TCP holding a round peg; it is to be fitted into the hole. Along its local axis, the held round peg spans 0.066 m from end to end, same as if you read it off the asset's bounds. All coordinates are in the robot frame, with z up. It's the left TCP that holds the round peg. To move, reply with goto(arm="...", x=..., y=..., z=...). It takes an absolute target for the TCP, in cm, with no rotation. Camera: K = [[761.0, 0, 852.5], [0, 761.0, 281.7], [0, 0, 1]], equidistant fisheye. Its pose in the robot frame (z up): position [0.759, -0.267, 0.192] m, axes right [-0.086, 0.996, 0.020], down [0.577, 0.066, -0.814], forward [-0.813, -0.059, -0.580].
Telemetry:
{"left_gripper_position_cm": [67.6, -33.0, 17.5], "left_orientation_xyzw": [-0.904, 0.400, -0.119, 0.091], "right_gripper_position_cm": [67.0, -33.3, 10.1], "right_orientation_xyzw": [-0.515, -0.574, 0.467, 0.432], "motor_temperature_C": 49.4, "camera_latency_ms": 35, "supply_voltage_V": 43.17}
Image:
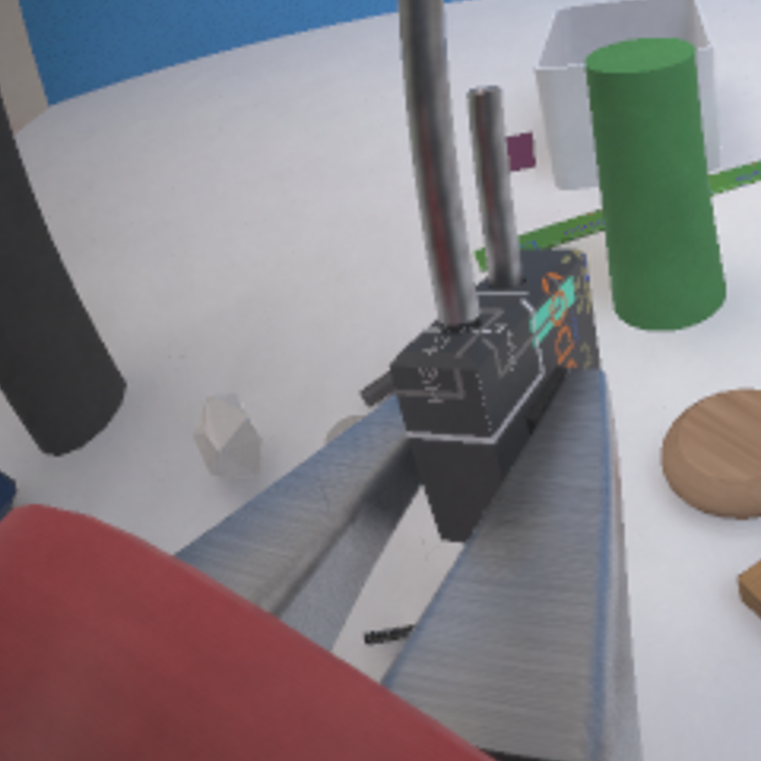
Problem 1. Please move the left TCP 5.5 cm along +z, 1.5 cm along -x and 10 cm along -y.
goto(arm="left", x=66.1, y=-43.0, z=23.0)
